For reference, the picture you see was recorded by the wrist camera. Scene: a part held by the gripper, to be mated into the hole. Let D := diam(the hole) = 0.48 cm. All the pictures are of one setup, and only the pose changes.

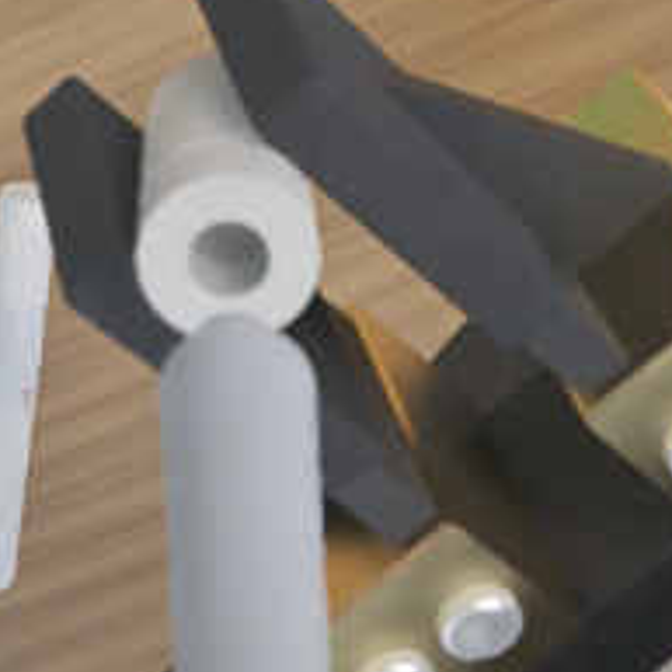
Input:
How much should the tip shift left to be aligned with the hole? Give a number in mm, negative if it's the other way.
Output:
0.0
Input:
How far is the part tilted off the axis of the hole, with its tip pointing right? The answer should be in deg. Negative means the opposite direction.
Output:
0
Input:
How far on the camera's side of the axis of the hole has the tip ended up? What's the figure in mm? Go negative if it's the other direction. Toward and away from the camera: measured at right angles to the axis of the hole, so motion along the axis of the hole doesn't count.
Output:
0.0

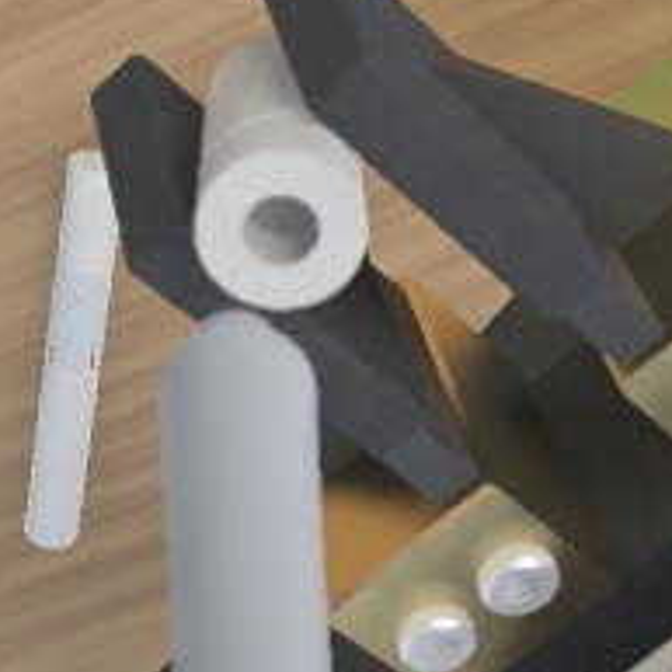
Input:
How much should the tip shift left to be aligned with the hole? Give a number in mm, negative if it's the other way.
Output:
-2.6
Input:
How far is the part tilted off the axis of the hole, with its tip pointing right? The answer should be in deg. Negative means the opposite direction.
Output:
-2
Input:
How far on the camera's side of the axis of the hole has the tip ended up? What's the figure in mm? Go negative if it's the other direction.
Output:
+1.4

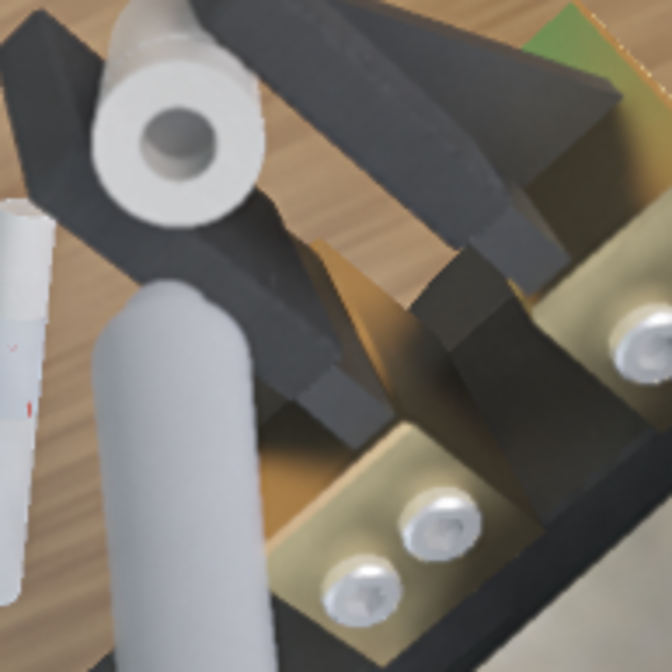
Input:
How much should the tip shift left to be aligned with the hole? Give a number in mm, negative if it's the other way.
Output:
-0.4
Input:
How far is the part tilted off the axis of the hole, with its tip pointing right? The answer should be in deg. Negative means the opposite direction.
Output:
-3
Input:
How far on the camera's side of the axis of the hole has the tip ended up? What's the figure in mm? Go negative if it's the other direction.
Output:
-3.1
